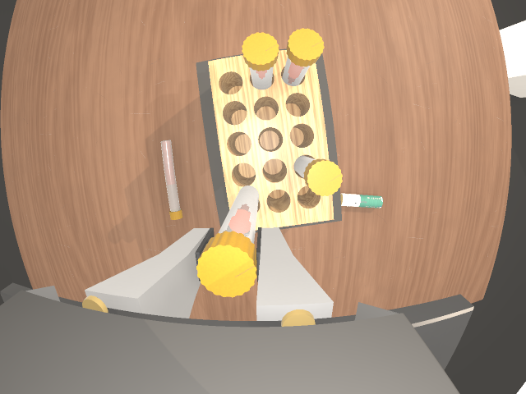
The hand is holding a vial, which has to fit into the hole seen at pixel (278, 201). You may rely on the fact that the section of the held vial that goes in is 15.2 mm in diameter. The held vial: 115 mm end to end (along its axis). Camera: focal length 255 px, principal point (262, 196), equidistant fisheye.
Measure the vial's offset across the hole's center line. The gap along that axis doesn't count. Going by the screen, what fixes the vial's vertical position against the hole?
Bring it lower

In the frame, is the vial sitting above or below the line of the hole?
Above

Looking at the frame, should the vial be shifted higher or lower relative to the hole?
Lower

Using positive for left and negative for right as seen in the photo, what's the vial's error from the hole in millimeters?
+22.6 mm

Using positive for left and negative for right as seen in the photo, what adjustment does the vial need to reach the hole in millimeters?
-22.6 mm
